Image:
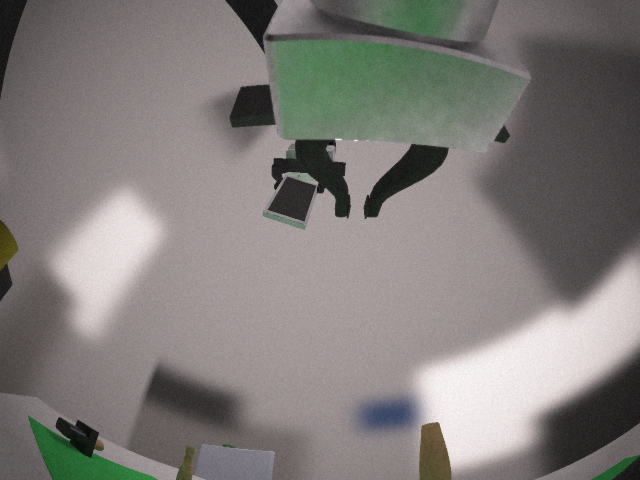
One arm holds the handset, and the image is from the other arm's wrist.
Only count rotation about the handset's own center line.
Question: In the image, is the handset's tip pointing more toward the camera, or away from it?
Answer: Toward
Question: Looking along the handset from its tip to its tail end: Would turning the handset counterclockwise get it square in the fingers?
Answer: Yes
